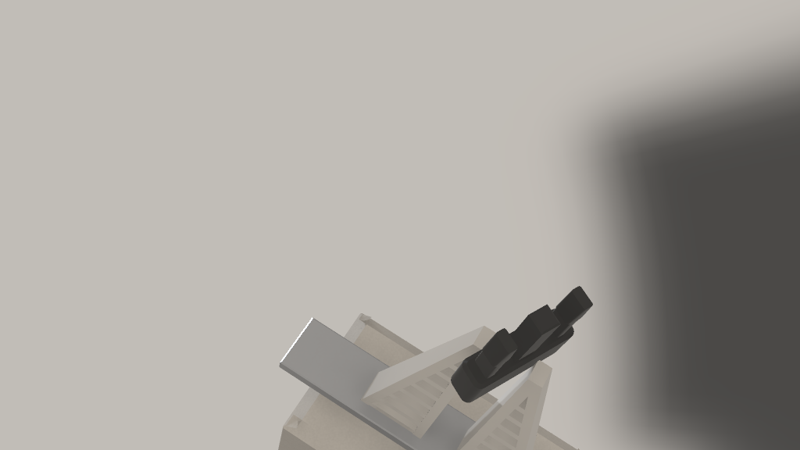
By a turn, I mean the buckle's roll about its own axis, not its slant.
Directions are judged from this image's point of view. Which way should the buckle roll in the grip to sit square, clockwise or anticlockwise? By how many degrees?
28 degrees anticlockwise
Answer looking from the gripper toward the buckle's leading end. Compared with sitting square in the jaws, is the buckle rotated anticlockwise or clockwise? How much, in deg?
28 degrees anticlockwise
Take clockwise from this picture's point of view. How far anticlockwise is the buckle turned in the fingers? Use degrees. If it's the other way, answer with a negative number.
-28
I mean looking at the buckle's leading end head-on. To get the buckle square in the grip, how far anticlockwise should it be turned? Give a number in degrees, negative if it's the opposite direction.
28
